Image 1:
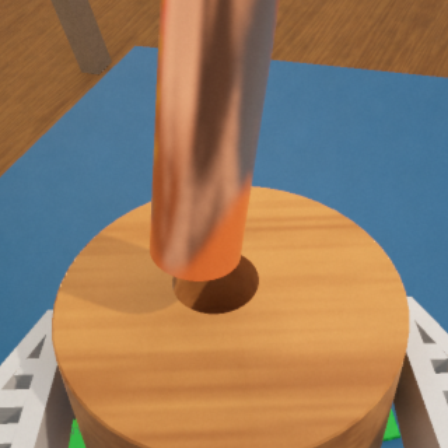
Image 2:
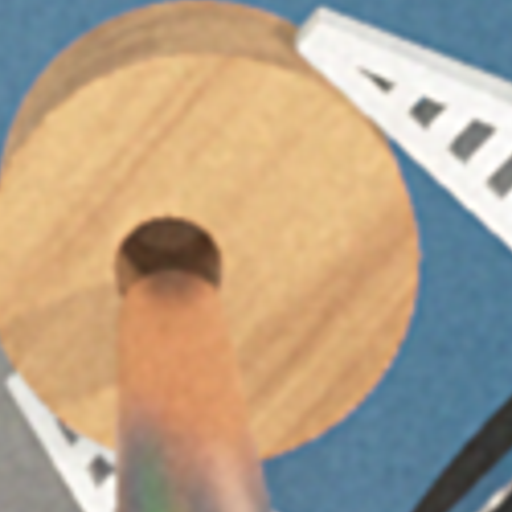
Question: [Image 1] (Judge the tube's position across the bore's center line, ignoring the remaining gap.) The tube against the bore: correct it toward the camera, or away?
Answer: away
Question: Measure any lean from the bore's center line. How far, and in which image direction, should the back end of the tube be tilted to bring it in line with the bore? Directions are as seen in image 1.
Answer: 8° to the left
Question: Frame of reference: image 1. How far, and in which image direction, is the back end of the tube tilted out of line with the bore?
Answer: 8° to the right
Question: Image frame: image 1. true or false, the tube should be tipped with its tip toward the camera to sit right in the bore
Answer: false
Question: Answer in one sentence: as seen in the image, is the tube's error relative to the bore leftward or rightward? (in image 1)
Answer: Its error is leftward.
